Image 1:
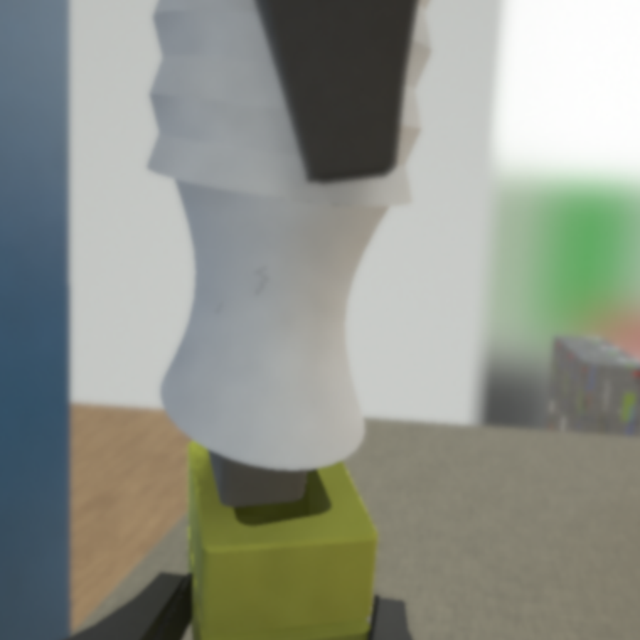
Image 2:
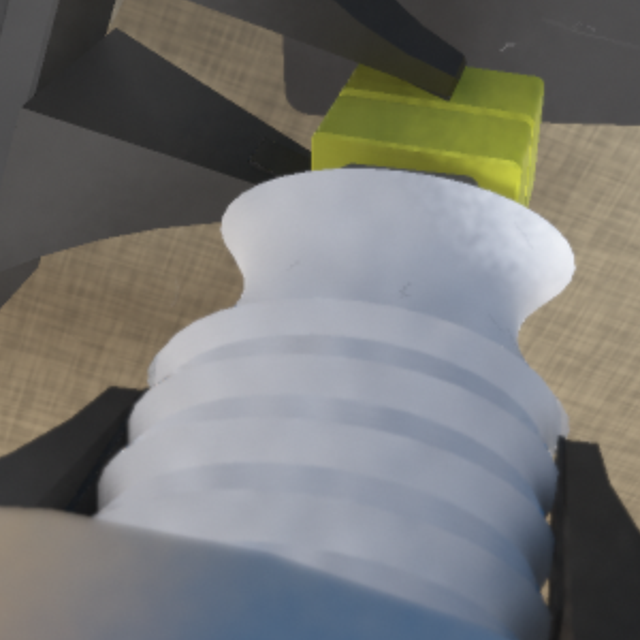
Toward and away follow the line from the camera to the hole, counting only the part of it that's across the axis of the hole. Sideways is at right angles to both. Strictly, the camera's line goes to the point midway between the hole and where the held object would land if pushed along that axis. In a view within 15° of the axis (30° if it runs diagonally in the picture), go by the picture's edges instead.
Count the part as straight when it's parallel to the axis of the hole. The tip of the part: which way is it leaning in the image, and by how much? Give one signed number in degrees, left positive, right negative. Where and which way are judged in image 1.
3°
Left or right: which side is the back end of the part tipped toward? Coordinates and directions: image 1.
Right
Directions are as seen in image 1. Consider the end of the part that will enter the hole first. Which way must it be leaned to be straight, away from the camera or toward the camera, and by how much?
Away from the camera, 5°
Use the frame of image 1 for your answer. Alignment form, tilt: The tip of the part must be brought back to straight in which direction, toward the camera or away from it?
The tip must be brought back 5° away from the camera.
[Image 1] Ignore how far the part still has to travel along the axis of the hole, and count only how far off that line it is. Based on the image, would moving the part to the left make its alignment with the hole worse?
Yes
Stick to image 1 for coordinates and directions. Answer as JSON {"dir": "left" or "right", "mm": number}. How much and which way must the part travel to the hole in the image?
{"dir": "right", "mm": 2}
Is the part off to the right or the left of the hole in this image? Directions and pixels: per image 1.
The left
